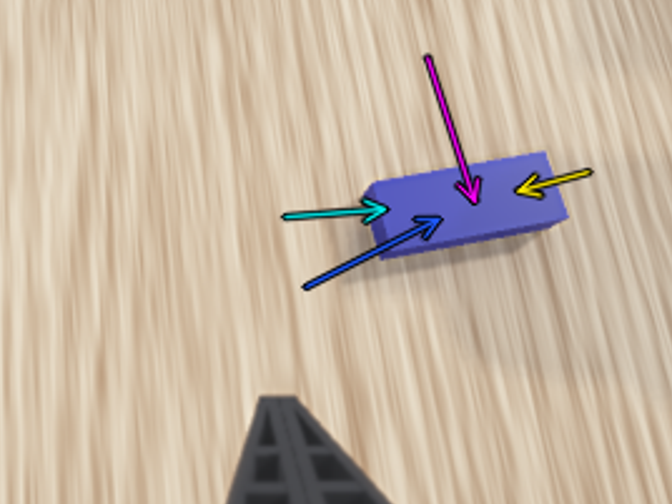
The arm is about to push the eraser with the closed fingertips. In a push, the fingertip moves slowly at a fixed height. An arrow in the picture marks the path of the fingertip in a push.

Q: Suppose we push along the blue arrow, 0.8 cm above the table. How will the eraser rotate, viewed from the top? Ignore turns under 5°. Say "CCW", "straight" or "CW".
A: straight
